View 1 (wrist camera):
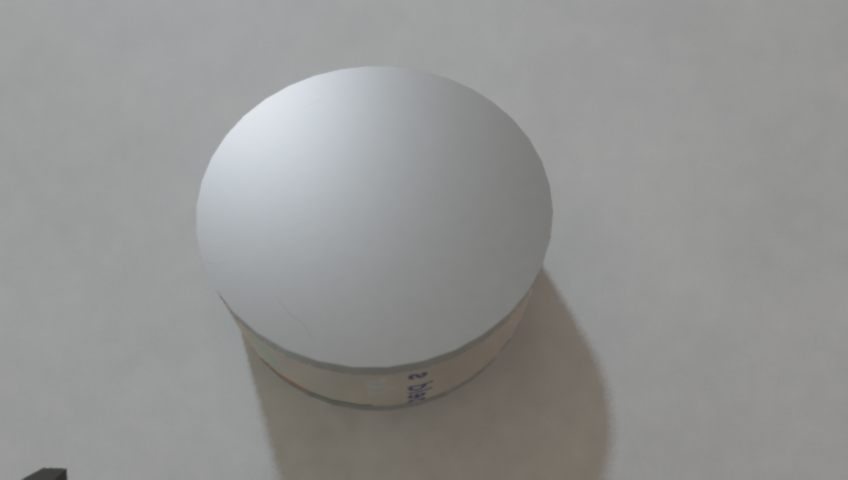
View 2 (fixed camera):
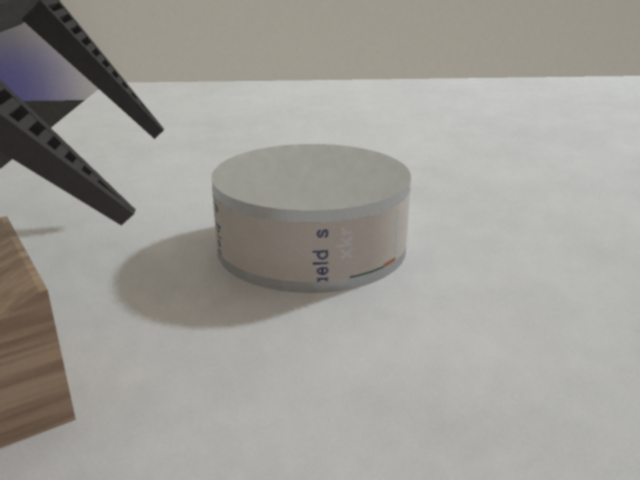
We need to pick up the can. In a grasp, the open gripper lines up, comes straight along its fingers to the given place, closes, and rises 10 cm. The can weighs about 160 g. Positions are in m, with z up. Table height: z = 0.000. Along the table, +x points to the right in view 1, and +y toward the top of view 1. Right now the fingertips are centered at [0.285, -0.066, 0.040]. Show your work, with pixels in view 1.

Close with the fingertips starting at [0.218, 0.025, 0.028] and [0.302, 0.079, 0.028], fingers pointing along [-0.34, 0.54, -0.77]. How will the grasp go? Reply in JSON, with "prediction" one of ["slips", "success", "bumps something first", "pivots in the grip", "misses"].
Open fingertips: [113, 134] and [430, 2]
Their height above the table: 0.028 m
Way in: clear.
Between the pads: nothing. They close 0.004 m to the side of it.
Answer: {"prediction": "misses"}
